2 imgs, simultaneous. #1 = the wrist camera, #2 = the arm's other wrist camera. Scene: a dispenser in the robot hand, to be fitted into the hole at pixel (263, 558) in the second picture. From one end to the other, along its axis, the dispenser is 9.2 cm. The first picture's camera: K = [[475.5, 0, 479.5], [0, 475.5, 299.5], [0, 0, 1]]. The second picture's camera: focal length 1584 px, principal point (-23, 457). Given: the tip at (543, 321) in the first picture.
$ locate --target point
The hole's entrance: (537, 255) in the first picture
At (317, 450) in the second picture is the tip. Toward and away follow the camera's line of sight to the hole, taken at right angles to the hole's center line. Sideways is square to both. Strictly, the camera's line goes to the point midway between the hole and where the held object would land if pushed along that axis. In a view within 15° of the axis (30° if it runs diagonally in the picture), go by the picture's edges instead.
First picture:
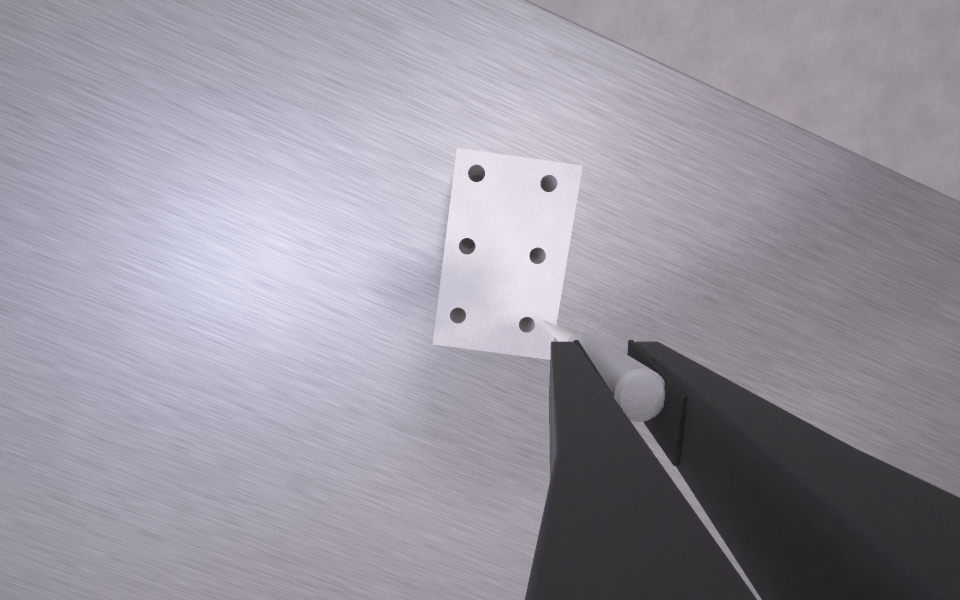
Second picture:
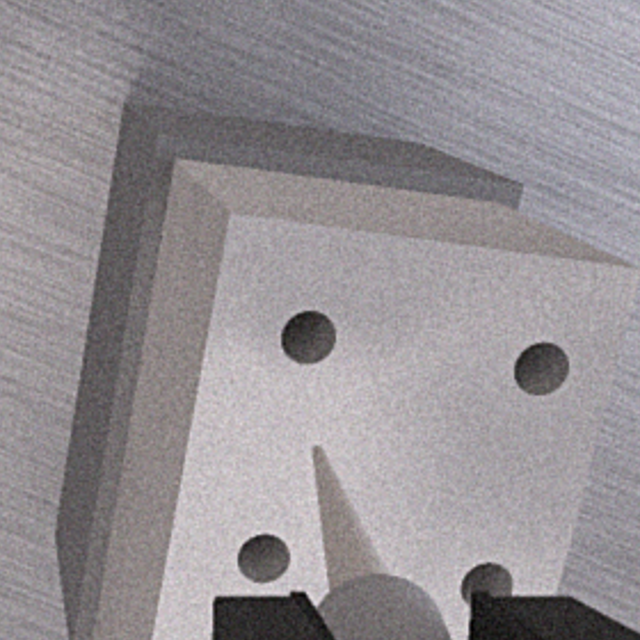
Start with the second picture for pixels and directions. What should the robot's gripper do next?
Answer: Tilt the dispenser's tail end 5.9° right, pivoting on its tip. Shift the dispenser 13.0 mm left and 21.1 mm away from the camera. Then push it straight in.
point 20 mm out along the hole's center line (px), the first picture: (543, 259)
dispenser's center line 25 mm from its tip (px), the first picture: (560, 334)
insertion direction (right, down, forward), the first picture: [0.00, -0.17, 0.99]
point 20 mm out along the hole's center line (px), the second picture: (290, 614)
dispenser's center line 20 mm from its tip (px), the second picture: (336, 510)
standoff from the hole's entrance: 28.1 mm
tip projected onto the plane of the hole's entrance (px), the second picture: (275, 390)
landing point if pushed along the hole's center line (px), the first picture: (535, 309)
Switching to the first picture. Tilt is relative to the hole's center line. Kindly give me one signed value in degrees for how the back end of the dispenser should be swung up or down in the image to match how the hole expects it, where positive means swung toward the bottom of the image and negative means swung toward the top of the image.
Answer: +2.0°
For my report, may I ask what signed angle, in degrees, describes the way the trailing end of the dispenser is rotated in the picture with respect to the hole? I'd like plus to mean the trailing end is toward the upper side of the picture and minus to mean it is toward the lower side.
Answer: +2.0°
